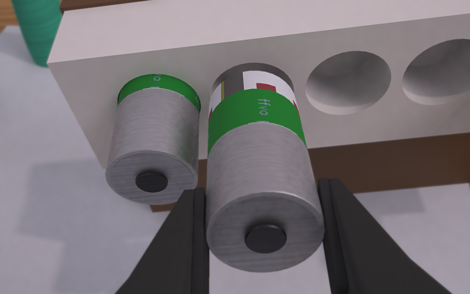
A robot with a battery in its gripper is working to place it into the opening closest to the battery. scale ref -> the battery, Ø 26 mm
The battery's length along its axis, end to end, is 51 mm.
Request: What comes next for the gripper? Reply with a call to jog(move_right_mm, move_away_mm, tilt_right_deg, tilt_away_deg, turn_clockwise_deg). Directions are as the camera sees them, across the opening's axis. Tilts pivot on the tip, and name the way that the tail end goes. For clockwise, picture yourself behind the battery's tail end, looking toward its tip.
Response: jog(0.2, 5.0, -1, 11, 0)
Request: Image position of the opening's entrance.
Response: (252, 95)
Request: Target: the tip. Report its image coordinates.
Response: (252, 108)
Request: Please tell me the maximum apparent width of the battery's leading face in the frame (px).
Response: 87
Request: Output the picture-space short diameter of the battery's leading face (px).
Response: 73
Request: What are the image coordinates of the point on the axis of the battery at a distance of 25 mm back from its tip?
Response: (258, 162)
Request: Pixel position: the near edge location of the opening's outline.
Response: (249, 62)
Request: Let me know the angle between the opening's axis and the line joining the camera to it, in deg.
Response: 43
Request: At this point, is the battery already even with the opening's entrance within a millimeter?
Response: No
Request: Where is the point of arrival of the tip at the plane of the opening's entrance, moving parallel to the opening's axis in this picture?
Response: (250, 83)
